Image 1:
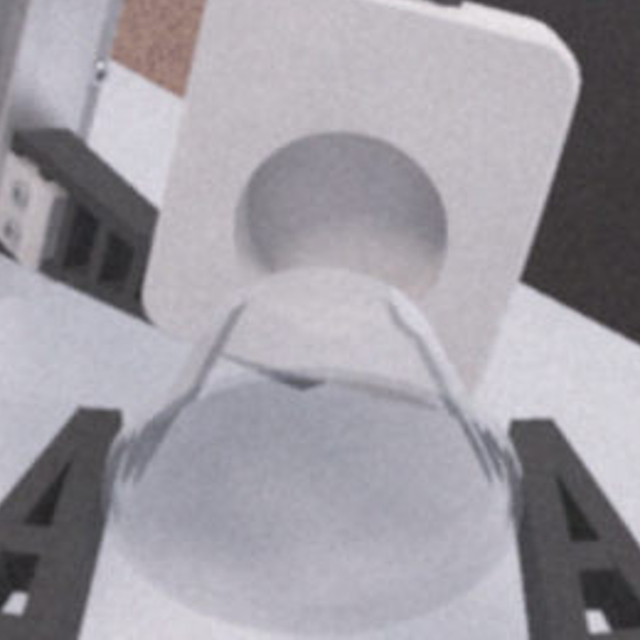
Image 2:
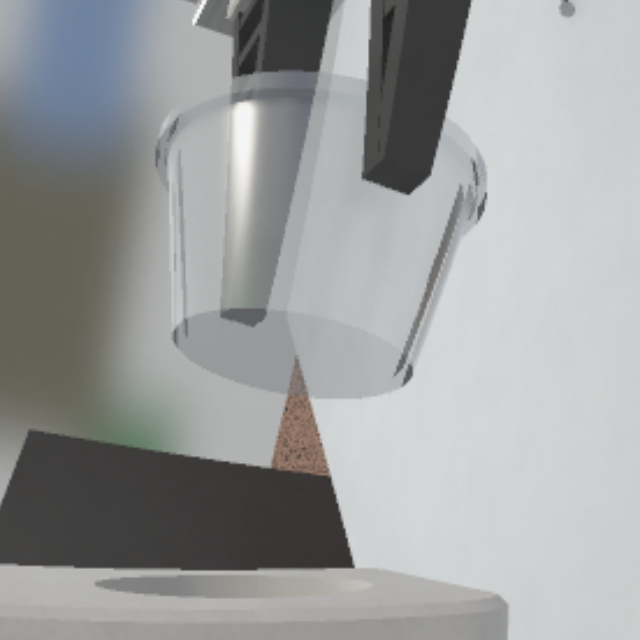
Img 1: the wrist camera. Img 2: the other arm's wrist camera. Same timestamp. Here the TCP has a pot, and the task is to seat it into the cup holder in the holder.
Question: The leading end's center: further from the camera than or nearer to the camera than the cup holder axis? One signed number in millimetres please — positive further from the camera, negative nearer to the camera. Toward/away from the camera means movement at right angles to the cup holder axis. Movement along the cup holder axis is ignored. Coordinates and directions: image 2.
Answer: 2.2
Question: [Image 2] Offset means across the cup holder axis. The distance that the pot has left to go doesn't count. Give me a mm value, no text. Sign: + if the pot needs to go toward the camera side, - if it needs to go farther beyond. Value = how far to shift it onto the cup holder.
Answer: 2.2
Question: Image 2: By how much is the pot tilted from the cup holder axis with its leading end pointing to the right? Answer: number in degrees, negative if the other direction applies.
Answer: -10
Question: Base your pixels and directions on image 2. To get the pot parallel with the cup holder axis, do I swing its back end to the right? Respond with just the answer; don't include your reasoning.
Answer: no
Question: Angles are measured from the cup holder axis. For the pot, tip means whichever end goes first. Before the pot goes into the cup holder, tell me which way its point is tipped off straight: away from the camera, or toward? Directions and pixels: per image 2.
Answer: Toward
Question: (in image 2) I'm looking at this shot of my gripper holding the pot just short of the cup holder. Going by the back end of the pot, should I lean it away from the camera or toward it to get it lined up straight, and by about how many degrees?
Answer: Toward the camera, 10°
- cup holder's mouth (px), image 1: (340, 236)
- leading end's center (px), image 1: (317, 363)
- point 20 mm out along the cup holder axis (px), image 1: (322, 300)
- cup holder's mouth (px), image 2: (233, 585)
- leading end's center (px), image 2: (291, 358)
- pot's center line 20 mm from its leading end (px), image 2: (319, 188)
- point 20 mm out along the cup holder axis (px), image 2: (235, 382)
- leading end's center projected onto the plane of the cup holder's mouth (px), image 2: (291, 583)
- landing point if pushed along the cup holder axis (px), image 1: (338, 281)
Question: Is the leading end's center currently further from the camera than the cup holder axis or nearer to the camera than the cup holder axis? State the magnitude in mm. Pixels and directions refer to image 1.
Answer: further, 6.0 mm
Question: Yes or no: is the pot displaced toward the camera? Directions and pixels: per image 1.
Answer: No
